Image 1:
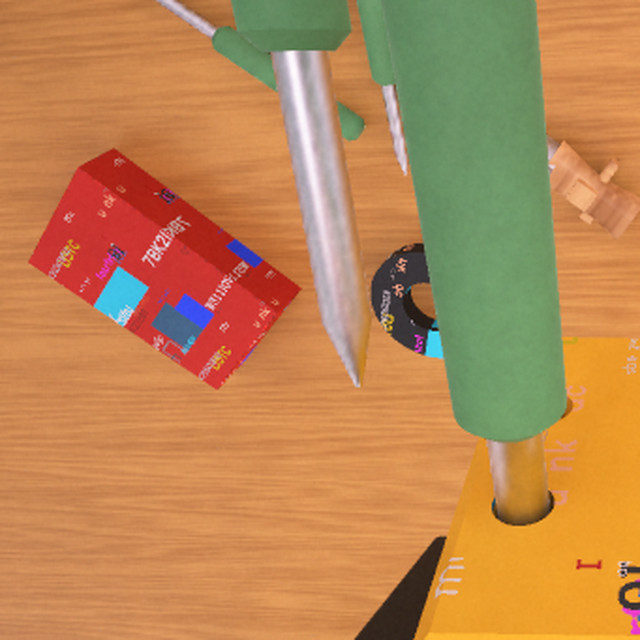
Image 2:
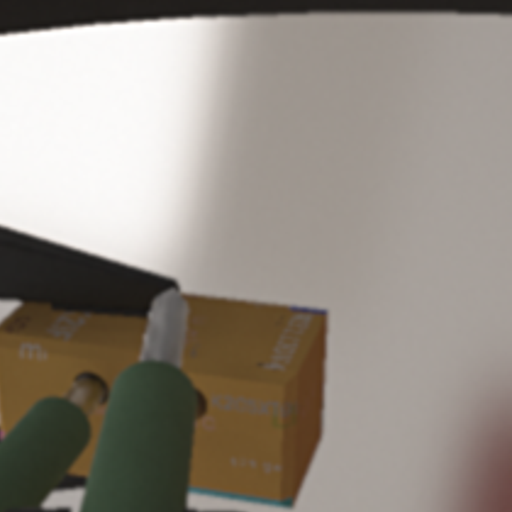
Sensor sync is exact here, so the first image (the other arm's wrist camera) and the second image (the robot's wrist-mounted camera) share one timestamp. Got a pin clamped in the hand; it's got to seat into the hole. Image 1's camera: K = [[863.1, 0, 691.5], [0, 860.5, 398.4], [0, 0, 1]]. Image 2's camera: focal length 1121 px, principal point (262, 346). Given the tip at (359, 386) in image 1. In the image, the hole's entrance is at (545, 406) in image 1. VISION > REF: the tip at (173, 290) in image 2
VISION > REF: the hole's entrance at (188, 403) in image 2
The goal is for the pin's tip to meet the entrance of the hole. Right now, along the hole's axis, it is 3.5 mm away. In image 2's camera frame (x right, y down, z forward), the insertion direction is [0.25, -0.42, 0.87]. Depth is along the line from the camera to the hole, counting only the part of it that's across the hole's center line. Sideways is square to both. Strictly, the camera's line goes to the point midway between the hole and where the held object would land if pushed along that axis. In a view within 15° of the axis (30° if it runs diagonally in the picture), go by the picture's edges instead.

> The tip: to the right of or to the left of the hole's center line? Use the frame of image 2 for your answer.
left
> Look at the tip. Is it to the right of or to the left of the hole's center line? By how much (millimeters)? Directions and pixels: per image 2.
13.3 mm left
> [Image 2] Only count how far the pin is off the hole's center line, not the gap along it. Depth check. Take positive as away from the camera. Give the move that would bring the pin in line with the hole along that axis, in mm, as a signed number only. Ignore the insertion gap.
+18.5
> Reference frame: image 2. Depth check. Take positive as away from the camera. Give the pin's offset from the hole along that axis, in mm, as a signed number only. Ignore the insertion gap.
-18.5
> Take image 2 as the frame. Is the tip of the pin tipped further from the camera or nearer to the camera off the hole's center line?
further
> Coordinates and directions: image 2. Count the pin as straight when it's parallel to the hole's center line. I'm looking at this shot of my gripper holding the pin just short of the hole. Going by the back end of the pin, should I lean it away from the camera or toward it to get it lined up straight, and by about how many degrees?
Away from the camera, 11°
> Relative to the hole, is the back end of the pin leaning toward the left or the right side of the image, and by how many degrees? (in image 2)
Toward the right side, 11 degrees
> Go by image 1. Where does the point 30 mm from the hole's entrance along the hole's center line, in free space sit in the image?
(524, 183)
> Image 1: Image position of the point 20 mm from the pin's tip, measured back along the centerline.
(330, 225)
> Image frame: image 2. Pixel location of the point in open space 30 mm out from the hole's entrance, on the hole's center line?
(128, 495)
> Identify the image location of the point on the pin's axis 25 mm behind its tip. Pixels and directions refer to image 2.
(162, 351)
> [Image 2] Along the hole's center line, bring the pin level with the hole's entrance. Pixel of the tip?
(180, 282)
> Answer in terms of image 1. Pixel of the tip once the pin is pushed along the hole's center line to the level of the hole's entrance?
(364, 409)
